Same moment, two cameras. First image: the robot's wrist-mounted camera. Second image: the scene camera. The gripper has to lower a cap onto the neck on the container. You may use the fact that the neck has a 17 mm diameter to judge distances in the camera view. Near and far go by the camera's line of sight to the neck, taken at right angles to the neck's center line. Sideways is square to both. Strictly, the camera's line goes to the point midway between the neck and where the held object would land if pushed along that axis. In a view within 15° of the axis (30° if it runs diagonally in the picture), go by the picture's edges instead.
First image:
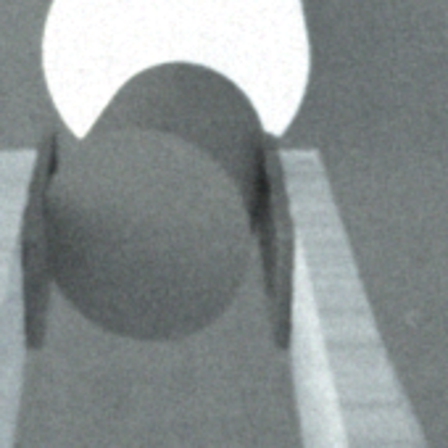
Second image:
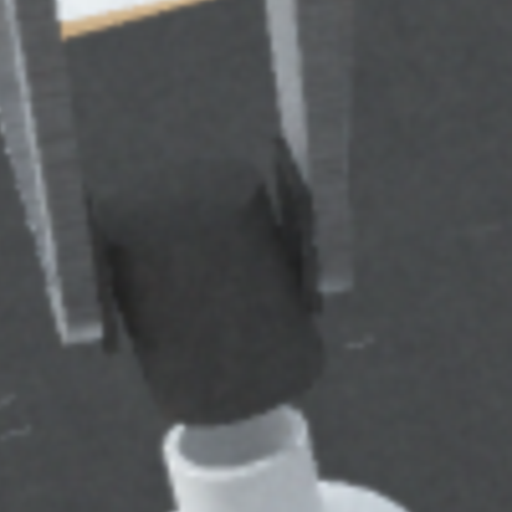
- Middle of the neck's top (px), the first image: [165, 125]
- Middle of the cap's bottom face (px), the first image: [182, 144]
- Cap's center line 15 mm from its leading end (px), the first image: [161, 192]
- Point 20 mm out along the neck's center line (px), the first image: [154, 209]
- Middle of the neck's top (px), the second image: [234, 436]
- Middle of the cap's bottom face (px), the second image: [242, 382]
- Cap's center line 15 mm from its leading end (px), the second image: [203, 277]
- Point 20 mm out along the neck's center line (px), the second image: [202, 301]
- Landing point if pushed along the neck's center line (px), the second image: [252, 427]
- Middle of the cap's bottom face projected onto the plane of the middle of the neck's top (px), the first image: [184, 119]

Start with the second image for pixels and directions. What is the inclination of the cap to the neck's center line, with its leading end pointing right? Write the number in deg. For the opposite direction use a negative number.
6

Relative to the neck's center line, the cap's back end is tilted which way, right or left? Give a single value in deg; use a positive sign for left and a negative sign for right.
6

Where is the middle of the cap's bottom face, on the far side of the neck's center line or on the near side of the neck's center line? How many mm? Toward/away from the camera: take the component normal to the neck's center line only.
1.1 mm to the far side

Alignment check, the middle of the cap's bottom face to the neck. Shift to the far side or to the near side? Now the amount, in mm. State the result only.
1.1 mm to the near side

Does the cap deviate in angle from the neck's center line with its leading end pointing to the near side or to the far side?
Near side

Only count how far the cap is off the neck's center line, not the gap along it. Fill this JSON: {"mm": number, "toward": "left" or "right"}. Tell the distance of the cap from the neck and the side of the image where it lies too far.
{"mm": 2.3, "toward": "right"}

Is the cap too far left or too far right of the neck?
right
